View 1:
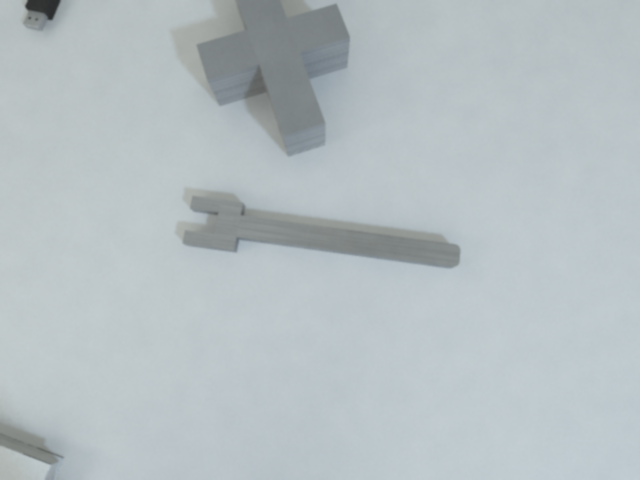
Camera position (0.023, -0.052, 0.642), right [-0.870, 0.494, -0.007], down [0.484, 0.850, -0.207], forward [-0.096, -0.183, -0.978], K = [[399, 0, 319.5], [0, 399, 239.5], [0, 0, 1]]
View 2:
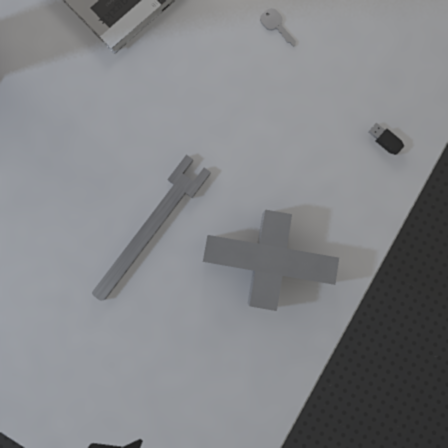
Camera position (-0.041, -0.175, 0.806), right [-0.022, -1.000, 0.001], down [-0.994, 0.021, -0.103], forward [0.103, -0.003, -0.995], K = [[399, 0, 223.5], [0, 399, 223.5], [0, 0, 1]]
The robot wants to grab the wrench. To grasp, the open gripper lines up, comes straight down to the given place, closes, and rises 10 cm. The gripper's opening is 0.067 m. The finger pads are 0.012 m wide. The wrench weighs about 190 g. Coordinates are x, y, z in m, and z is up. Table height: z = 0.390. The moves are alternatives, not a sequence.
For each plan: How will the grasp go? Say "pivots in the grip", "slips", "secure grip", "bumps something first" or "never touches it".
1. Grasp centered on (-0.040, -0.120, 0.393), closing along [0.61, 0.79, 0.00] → bumps something first
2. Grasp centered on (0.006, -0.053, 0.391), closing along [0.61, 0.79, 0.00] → bumps something first
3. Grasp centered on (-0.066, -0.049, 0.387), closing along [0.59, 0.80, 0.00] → bumps something first
